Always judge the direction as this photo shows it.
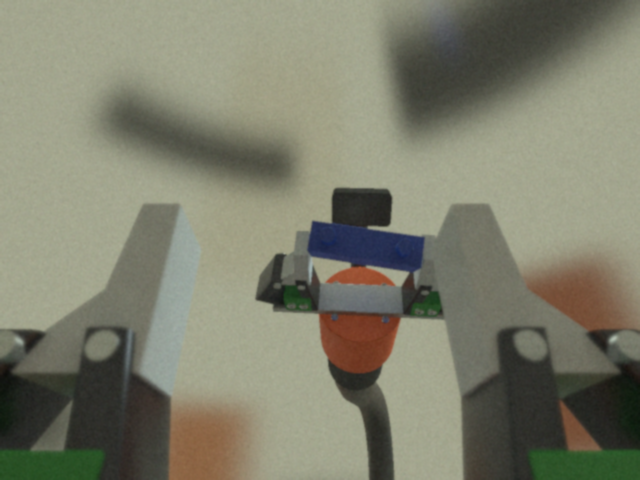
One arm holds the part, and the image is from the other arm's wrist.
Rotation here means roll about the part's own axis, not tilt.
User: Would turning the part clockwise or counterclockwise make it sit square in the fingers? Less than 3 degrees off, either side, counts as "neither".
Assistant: counterclockwise

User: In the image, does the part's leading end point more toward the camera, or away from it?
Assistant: toward

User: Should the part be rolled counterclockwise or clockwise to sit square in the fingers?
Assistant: counterclockwise
